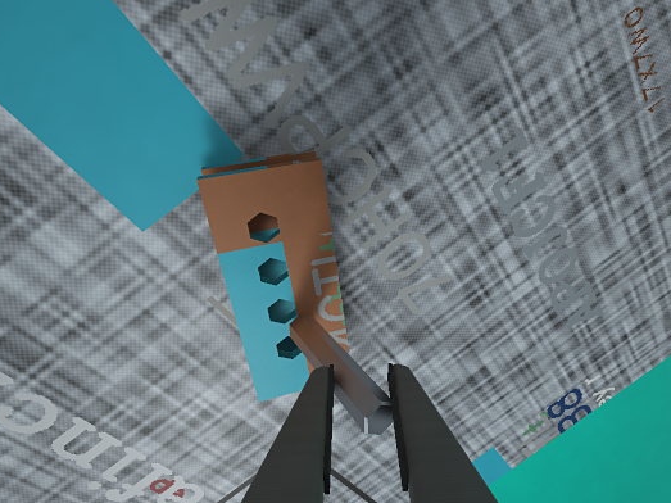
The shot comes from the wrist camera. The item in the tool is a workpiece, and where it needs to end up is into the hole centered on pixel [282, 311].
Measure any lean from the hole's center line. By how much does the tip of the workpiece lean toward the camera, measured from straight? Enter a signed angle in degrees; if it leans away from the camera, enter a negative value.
-4°

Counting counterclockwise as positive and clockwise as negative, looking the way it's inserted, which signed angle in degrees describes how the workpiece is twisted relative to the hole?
-7°

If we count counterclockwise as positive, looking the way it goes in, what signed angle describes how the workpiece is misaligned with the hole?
-7°

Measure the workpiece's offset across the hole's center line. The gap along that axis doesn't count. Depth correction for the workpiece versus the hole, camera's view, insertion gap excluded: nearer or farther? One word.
nearer

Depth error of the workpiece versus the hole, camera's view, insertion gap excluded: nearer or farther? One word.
farther

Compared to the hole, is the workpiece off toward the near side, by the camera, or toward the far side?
Toward the far side, 4.7 mm.

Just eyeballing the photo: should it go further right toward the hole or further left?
It should go further left.

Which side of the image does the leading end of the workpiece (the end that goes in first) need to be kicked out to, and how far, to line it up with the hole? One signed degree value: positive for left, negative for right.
-16°

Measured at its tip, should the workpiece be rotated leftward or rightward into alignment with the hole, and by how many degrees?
Rightward, 16°

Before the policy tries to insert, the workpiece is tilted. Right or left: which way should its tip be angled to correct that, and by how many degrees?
Right, 16 degrees
